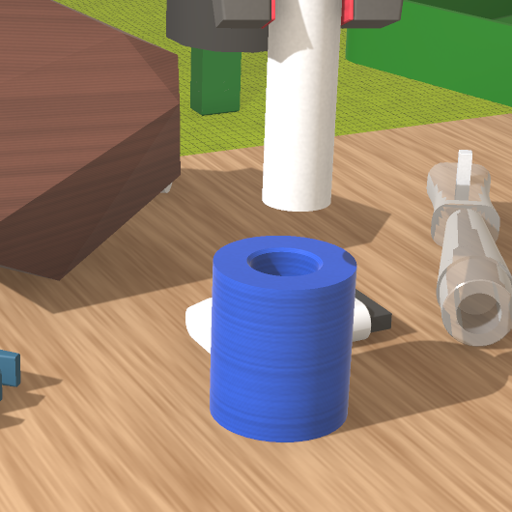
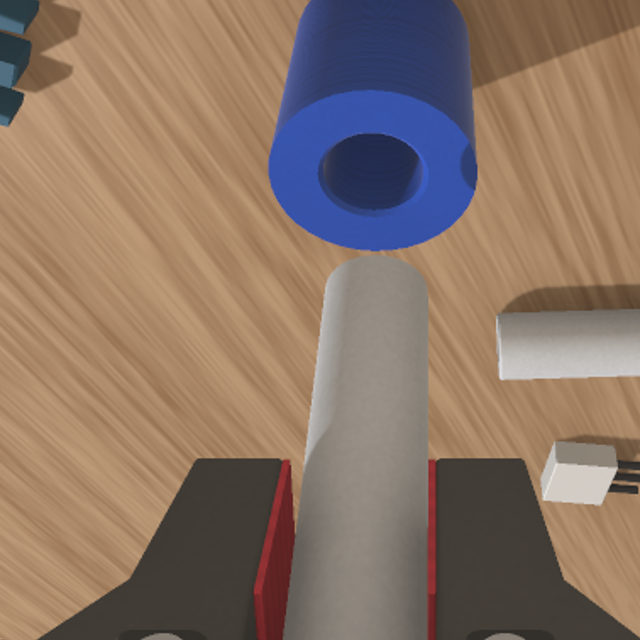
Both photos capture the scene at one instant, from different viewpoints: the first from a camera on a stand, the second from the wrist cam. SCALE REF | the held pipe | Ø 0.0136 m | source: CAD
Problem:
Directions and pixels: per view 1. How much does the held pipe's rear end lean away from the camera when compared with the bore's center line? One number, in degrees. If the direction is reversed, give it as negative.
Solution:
+1
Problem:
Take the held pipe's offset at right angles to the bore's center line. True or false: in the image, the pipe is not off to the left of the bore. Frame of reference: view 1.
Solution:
True
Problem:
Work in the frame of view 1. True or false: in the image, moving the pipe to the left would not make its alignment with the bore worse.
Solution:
True
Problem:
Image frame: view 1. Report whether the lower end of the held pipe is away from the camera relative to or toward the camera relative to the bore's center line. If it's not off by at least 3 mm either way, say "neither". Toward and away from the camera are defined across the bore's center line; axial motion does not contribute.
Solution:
toward
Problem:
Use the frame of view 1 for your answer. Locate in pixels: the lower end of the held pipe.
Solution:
(296, 200)
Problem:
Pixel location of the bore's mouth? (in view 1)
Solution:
(284, 261)
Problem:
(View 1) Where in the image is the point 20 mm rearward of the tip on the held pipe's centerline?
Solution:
(301, 102)
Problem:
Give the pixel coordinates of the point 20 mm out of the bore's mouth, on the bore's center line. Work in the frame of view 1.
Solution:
(288, 169)
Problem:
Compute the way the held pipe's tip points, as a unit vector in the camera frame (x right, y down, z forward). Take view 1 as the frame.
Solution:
[-0.02, 0.93, 0.37]
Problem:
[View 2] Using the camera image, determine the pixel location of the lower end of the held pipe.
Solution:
(376, 292)
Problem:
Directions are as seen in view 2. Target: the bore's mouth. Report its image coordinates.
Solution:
(373, 175)
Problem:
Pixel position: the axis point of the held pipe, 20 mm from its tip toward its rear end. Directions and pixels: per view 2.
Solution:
(369, 419)
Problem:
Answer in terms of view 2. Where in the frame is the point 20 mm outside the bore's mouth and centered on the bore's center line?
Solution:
(365, 279)
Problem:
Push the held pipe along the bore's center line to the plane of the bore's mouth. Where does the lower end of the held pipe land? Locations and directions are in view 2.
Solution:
(381, 211)
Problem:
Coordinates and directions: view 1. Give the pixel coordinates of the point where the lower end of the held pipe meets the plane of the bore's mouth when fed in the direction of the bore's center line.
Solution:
(293, 274)
